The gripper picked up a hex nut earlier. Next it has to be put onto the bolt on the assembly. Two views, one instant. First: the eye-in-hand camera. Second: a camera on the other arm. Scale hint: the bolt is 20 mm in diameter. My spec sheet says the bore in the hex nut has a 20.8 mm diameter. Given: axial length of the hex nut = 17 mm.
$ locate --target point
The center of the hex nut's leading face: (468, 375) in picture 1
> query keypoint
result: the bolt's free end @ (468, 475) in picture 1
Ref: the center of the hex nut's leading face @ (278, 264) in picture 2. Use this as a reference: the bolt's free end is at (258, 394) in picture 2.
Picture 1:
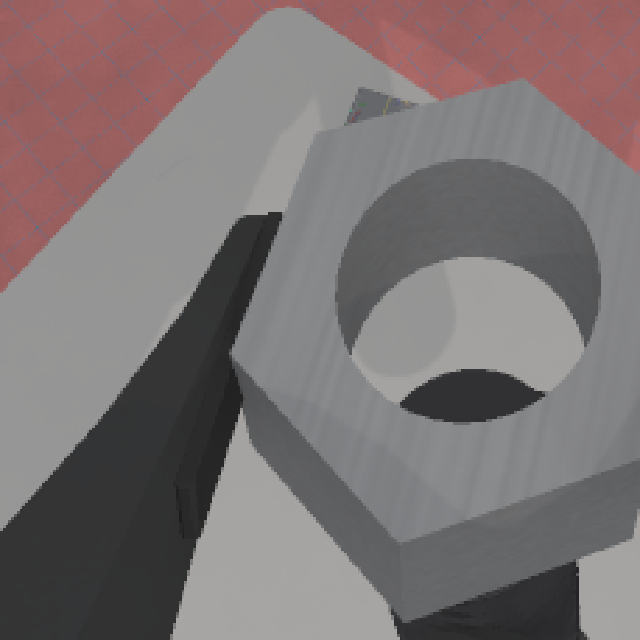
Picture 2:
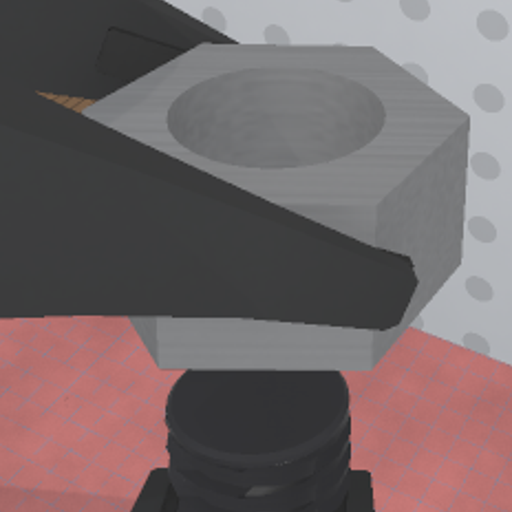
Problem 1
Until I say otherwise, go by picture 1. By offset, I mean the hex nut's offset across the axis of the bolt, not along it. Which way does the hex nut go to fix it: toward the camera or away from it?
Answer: Toward the camera, 2.0 mm.

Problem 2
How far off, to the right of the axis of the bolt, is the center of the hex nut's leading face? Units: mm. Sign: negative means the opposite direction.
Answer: 1.3

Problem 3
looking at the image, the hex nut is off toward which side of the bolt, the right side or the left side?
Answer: the right side

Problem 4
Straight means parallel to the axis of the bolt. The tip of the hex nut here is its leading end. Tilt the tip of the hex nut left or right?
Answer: Right
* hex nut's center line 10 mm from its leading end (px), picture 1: (469, 322)
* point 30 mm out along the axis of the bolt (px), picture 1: (444, 326)
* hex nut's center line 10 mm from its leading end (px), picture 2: (277, 177)
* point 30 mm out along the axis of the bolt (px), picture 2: (251, 132)
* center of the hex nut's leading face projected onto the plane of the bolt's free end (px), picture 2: (280, 396)
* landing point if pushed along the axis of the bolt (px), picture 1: (478, 448)
